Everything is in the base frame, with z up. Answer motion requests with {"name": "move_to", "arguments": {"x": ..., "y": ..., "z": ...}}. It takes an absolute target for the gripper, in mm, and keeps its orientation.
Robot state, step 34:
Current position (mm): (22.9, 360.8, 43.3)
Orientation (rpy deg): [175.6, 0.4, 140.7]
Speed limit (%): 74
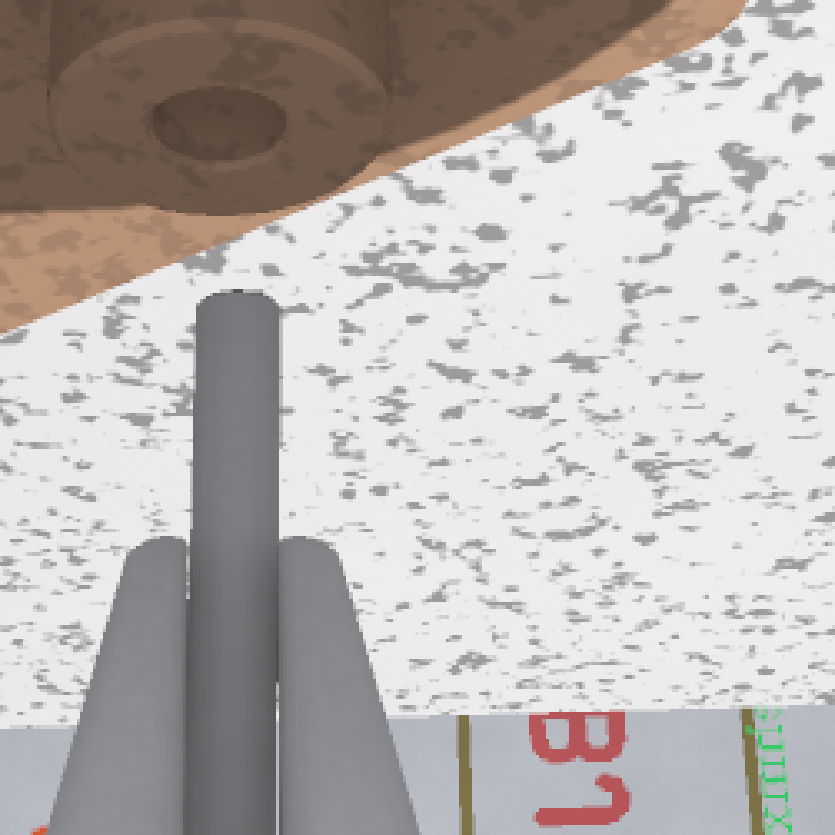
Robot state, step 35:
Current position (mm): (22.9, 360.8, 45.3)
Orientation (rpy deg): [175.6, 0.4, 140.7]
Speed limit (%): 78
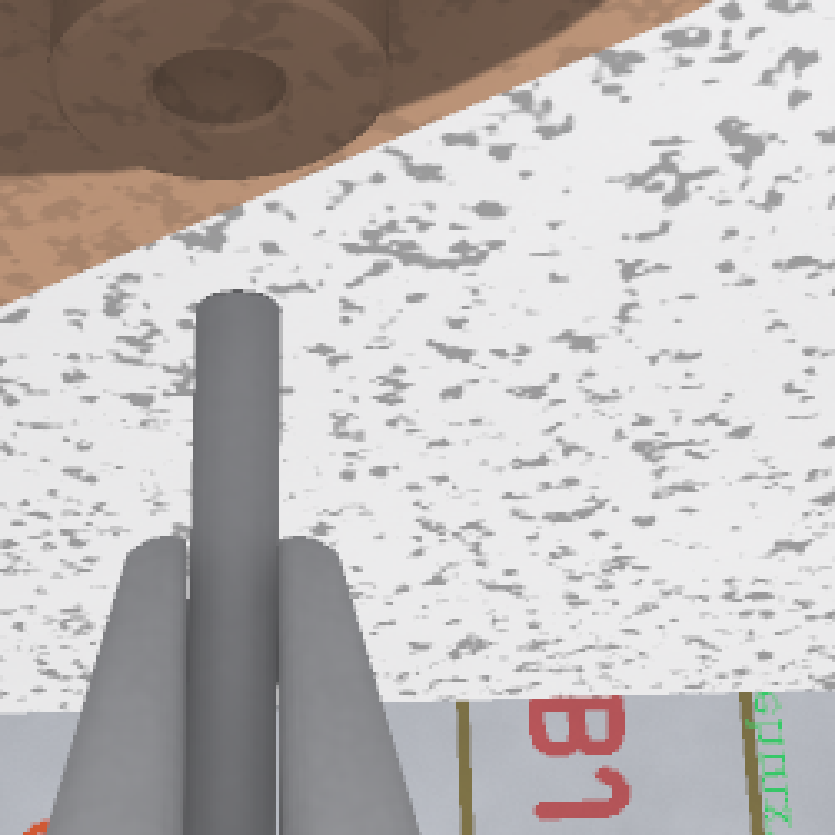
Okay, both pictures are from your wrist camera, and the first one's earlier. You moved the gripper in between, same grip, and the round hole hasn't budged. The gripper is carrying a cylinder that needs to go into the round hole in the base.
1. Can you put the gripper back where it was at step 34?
{"name": "move_to", "arguments": {"x": 22.9, "y": 360.8, "z": 43.3}}
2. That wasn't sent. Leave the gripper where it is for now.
{"name": "move_to", "arguments": {"x": 22.9, "y": 360.8, "z": 45.3}}
